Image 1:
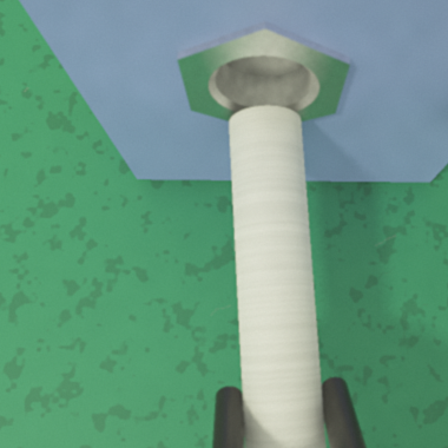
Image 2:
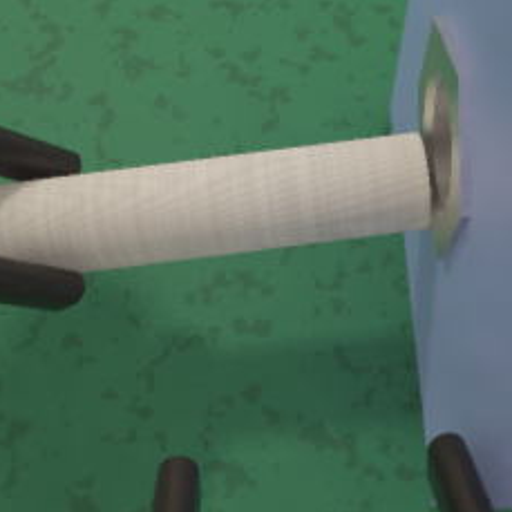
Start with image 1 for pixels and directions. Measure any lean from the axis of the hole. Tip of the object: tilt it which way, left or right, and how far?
3° to the right
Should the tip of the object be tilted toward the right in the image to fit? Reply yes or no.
yes
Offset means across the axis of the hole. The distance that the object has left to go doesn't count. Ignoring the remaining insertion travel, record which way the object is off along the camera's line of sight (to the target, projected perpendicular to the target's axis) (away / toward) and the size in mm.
Away, 15.6 mm
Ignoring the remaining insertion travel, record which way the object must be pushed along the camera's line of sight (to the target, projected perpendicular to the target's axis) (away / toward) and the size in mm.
Toward, 15.6 mm
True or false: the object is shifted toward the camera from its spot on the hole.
False
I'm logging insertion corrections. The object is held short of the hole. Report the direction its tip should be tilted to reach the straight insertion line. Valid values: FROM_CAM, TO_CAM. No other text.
FROM_CAM
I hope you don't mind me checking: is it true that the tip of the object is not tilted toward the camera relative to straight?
No
